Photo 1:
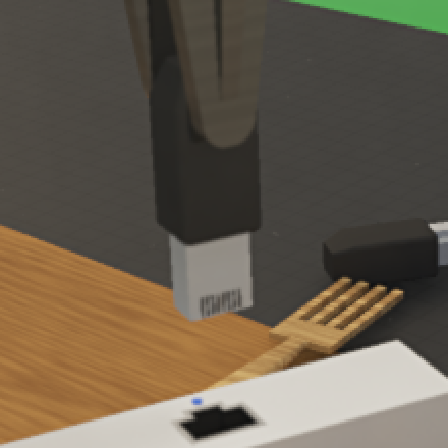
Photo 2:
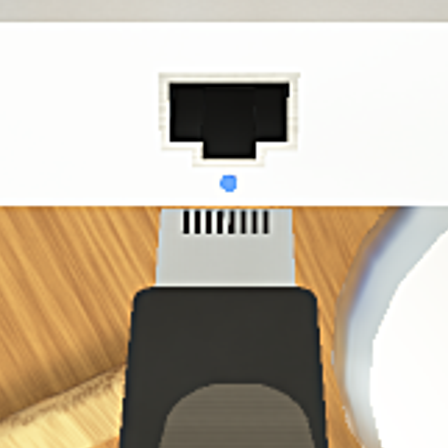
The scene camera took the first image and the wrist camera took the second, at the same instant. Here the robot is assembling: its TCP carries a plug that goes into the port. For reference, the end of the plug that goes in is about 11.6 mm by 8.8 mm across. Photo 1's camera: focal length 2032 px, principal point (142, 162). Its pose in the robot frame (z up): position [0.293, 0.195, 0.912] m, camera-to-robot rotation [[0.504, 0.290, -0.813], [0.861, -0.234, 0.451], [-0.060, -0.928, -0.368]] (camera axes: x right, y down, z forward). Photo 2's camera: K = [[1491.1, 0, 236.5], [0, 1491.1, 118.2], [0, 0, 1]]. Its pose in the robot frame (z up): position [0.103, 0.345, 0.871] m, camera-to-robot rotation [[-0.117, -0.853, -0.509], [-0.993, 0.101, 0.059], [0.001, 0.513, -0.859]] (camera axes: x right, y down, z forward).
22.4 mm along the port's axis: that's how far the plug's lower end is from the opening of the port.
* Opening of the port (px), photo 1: (218, 423)
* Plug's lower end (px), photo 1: (213, 307)
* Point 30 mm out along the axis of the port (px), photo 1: (210, 266)
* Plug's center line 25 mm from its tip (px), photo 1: (206, 171)
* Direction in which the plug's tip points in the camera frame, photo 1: [0.06, 0.93, 0.37]
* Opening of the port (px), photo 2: (228, 112)
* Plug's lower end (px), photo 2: (226, 237)
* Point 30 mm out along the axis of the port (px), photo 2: (227, 290)
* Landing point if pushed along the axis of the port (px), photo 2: (227, 111)
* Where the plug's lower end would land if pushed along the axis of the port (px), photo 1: (219, 423)
